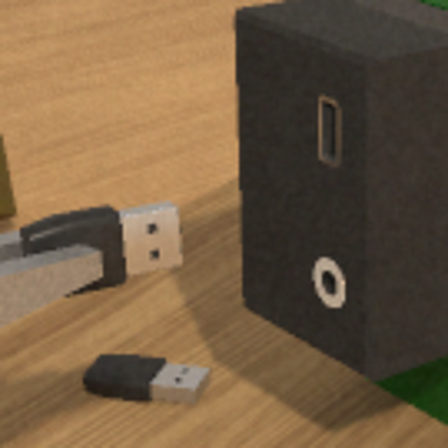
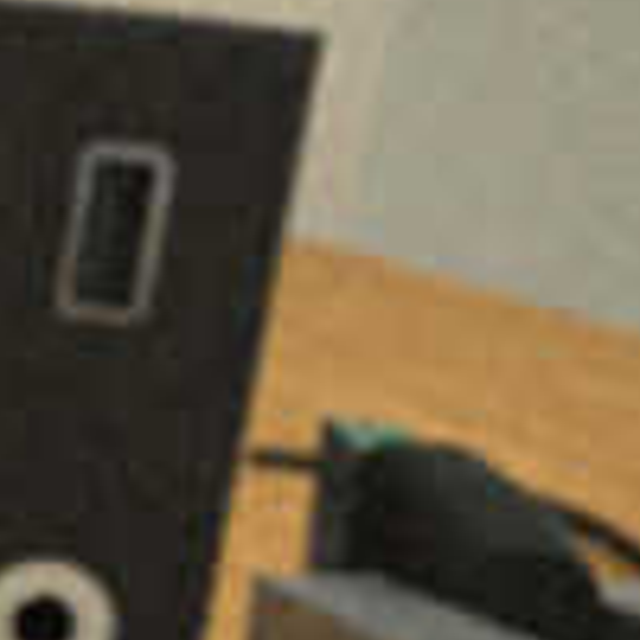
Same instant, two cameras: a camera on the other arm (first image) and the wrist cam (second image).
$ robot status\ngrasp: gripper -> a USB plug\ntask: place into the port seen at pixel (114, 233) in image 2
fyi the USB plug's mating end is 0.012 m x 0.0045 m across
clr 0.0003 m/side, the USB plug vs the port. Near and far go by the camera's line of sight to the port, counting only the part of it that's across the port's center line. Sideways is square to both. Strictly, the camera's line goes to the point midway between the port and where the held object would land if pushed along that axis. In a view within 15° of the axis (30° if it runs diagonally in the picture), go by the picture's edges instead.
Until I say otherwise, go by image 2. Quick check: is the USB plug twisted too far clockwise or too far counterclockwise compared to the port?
counterclockwise

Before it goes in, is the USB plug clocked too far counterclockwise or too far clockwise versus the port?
counterclockwise

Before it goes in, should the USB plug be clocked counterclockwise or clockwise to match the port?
clockwise

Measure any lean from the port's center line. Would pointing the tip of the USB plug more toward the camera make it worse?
No

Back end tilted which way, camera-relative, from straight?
Toward the camera.

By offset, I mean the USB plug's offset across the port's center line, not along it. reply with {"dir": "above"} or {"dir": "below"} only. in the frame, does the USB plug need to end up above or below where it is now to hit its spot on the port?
{"dir": "above"}

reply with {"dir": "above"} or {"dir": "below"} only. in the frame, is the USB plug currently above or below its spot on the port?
{"dir": "below"}

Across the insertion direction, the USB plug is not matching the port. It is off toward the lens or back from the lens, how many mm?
Back from the lens, 9 mm.

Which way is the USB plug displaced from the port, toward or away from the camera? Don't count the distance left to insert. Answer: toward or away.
away
